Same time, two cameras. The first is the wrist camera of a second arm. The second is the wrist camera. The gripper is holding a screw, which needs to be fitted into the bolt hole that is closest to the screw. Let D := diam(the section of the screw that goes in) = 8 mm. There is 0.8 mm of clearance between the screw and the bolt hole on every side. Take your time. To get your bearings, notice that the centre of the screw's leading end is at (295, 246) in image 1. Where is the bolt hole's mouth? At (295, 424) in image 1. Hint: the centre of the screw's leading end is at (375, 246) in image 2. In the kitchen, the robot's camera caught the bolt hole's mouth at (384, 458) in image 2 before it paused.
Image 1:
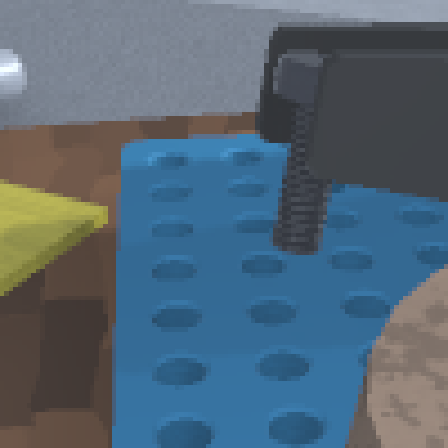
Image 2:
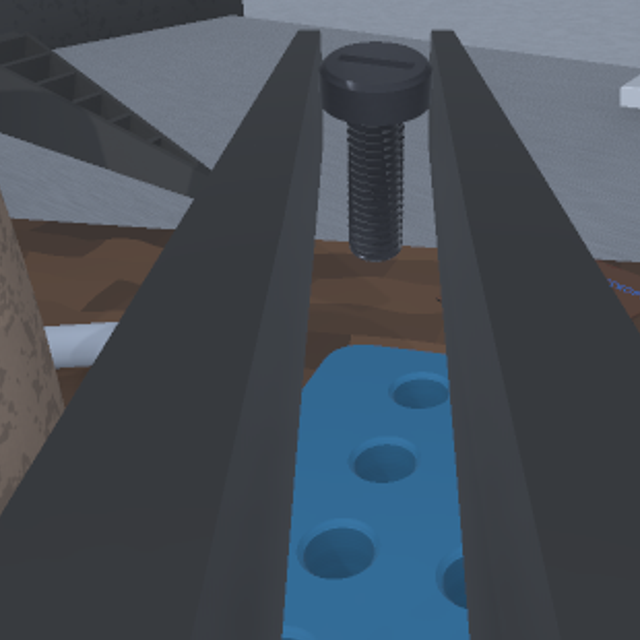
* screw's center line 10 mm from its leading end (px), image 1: (306, 186)
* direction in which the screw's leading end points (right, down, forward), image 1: [-0.18, 0.91, 0.38]
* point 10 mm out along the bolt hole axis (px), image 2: (380, 398)
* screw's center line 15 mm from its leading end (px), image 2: (375, 157)
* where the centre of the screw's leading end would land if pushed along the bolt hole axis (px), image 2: (389, 458)
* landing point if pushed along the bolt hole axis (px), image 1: (293, 422)

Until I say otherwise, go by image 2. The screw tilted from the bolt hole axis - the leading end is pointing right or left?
left

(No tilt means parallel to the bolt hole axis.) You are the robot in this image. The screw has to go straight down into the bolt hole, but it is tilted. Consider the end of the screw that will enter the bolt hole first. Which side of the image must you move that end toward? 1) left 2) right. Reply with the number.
2

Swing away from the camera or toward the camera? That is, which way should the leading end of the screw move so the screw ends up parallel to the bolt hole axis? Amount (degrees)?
13 deg toward

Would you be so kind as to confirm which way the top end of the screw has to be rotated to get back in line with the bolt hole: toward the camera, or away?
Away
